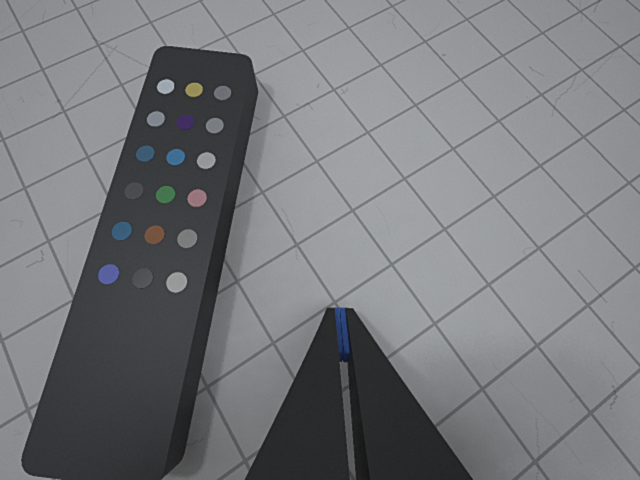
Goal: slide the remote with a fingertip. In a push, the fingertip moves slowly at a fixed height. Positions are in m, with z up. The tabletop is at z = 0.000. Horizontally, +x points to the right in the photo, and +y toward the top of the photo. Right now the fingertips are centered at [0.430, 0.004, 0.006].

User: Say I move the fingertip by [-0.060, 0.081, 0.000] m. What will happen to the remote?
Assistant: It slides, and turns counterclockwise by about 15° (seen from above).
